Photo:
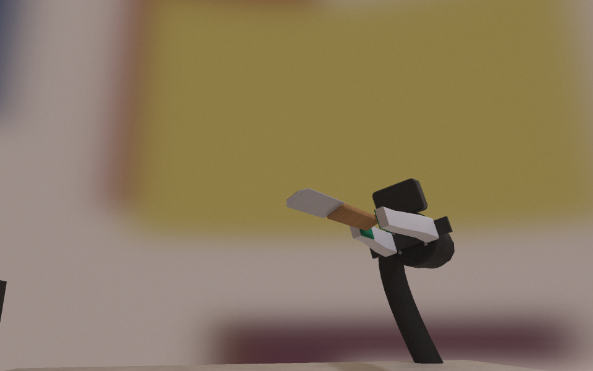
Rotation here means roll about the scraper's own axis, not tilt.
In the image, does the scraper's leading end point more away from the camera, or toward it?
toward

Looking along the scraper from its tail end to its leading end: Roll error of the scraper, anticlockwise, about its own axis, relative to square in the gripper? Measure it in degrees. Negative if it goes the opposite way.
-14

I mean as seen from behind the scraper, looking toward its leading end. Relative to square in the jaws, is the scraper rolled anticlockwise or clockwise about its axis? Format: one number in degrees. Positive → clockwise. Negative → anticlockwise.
14

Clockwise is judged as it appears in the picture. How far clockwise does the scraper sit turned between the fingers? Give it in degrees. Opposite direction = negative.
-14

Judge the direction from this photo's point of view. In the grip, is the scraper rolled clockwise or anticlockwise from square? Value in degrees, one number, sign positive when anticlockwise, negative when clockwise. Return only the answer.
14
